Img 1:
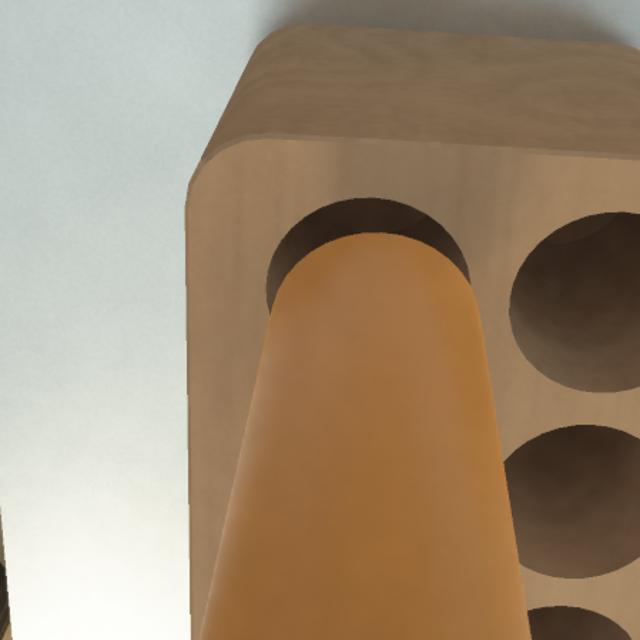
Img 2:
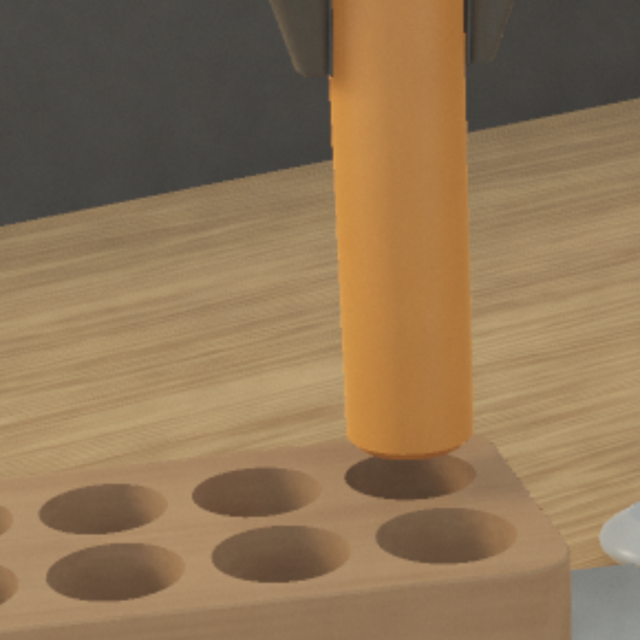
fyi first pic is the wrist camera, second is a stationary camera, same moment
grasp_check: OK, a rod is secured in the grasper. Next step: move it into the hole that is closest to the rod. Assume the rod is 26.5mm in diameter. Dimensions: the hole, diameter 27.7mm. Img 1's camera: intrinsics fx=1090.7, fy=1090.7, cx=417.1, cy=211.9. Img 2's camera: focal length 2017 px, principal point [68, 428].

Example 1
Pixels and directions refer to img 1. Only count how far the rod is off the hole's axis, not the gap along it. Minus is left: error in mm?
1 mm
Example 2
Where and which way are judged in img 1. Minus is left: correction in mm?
-1 mm
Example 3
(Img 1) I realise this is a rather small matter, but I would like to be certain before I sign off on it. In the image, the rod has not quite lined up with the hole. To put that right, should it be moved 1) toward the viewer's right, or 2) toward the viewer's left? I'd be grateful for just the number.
2
